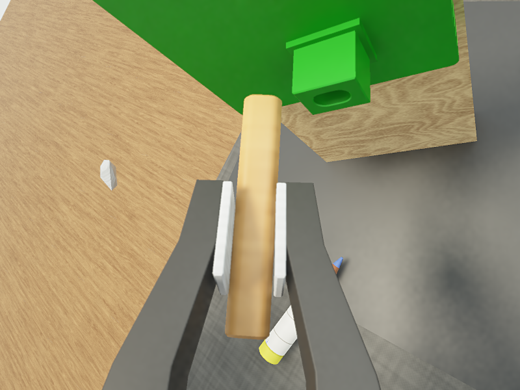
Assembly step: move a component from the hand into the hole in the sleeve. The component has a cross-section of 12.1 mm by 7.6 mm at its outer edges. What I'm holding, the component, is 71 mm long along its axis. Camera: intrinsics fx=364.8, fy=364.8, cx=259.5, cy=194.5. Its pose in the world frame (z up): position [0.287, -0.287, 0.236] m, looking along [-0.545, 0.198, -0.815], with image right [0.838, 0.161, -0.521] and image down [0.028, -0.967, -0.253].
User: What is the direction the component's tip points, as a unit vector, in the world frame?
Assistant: [-0.12, 0.99, 0.00]
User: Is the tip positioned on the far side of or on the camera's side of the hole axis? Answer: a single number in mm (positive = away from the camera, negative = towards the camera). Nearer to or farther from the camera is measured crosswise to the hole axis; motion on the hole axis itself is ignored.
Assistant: -4
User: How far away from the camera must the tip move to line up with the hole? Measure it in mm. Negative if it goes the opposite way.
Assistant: +4
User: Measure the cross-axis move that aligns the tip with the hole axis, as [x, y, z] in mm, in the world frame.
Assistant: [17.6, 2.1, -14.0]
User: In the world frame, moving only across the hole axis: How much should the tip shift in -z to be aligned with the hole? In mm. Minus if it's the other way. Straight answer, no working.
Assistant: +14
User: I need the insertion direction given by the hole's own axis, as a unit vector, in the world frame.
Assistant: [-0.12, 0.99, 0.00]
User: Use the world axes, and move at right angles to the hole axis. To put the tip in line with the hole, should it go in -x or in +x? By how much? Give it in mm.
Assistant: +x, 18 mm
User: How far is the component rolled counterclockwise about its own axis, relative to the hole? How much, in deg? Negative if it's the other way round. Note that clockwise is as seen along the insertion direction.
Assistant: -30.4
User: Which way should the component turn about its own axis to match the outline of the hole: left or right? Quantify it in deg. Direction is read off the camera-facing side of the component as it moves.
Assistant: Left, 30.4°
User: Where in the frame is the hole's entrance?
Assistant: (331,98)
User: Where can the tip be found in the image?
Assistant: (263,99)
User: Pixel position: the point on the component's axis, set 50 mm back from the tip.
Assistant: (252,257)
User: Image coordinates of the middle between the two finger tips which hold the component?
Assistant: (255,196)
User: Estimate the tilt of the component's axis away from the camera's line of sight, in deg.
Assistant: 60.1°
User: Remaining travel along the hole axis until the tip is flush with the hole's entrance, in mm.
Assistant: 3 mm
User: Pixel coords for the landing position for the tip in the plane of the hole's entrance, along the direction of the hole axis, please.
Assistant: (263,90)
